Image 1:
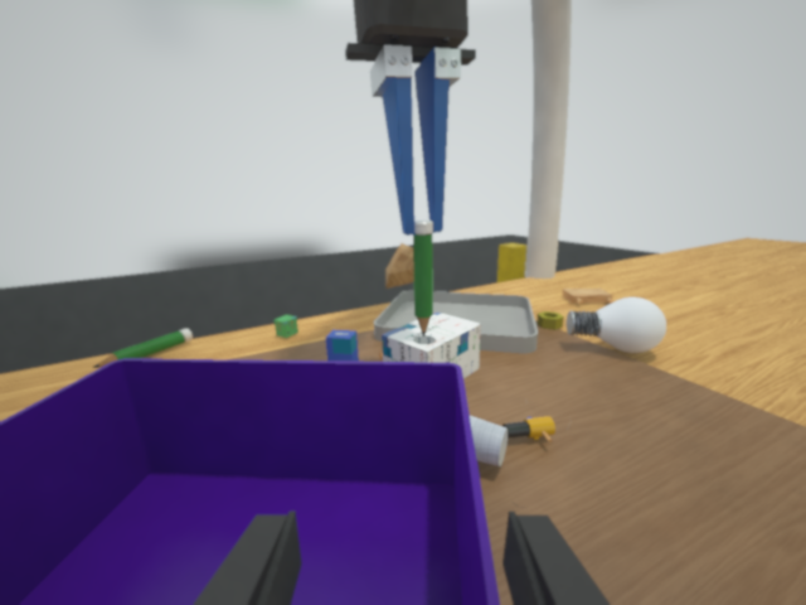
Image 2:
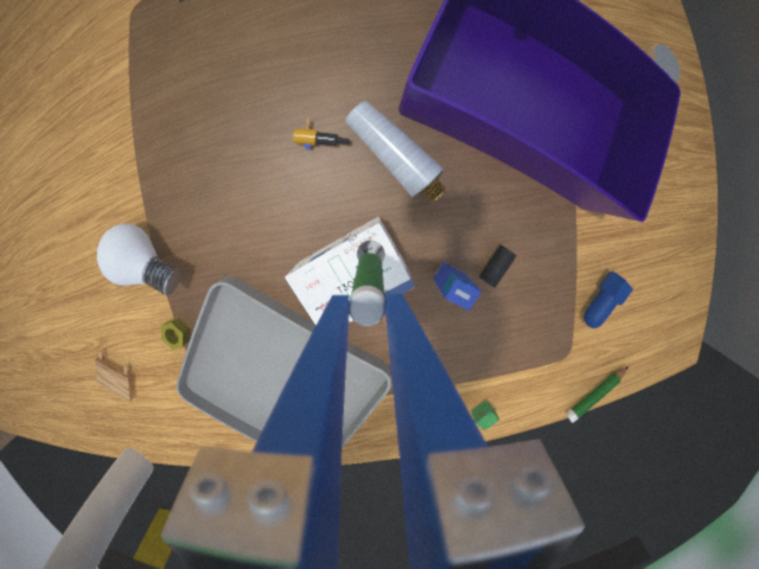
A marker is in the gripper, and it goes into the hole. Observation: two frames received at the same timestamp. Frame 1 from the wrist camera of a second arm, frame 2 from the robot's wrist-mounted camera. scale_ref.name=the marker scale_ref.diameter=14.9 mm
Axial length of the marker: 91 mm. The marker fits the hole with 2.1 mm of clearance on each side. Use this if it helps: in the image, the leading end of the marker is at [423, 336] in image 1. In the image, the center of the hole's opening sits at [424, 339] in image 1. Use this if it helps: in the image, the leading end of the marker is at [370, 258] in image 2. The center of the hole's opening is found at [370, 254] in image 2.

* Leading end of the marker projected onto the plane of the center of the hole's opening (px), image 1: [423, 338]
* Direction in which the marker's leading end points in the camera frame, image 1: [0.03, 0.95, 0.30]
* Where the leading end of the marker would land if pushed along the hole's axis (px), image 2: [370, 257]
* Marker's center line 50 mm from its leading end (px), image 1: [423, 276]
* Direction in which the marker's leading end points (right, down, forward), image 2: [-0.01, -0.30, 0.95]
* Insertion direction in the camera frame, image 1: [0.03, 0.95, 0.30]
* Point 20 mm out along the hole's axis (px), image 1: [424, 316]
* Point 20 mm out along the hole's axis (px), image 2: [370, 261]
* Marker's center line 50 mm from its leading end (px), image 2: [369, 279]

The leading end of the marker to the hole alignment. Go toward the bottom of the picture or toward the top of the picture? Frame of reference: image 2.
Up

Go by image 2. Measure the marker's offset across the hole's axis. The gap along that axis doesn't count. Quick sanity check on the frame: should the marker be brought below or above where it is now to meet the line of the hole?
Above

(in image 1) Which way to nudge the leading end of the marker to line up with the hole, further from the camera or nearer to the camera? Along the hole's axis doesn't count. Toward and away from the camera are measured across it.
Nearer

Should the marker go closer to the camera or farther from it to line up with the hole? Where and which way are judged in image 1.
Closer
